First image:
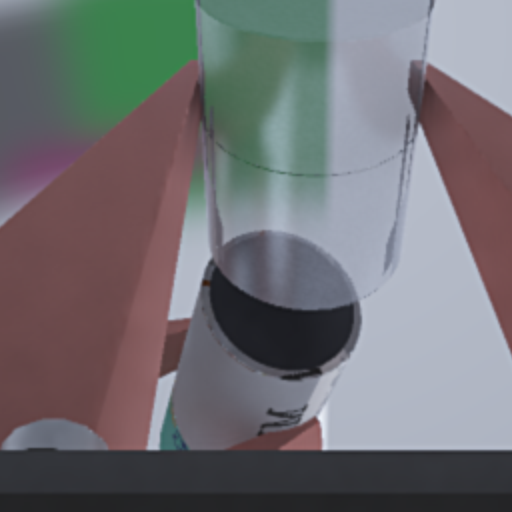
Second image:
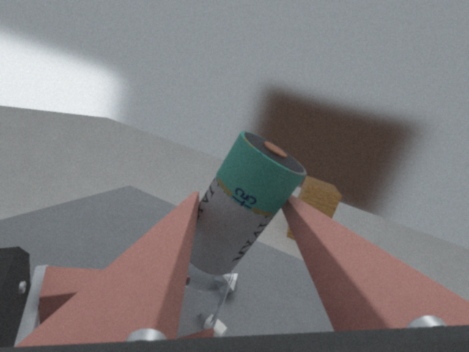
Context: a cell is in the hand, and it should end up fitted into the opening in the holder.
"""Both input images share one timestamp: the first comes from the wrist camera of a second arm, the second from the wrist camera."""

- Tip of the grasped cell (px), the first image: (282, 296)
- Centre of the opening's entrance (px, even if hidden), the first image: (304, 230)
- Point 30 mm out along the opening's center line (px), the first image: (300, 337)
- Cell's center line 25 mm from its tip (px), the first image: (255, 364)
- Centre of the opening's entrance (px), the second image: (202, 265)
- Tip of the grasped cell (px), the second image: (209, 247)
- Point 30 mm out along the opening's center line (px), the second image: (217, 219)
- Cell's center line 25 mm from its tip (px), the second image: (232, 212)
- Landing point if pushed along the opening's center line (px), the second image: (201, 270)
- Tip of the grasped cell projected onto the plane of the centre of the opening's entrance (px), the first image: (283, 238)
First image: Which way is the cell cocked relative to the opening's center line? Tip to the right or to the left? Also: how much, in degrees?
13° right
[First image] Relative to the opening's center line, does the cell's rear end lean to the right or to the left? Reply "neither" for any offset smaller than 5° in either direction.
Left
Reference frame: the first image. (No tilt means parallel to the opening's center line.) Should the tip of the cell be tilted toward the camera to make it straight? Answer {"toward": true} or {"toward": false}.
{"toward": false}
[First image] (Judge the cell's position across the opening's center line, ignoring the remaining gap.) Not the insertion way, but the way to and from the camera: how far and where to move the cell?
2.4 mm farther from the camera
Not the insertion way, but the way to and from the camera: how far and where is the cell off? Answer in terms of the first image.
2.4 mm too close to the camera
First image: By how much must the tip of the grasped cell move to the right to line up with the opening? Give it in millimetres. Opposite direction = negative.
3.9
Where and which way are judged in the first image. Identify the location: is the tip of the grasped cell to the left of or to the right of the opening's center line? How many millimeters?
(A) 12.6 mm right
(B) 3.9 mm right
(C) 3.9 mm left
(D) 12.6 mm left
C
